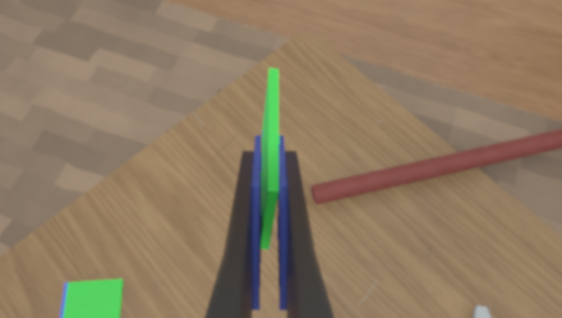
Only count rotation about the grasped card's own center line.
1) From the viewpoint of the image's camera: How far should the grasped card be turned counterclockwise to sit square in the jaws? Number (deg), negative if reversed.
4

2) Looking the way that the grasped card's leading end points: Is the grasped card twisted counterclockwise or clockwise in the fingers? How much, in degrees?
Clockwise, 4°

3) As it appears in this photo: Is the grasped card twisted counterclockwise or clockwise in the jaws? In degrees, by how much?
Clockwise, 4°

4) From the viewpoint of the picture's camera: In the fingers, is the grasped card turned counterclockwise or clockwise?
Clockwise
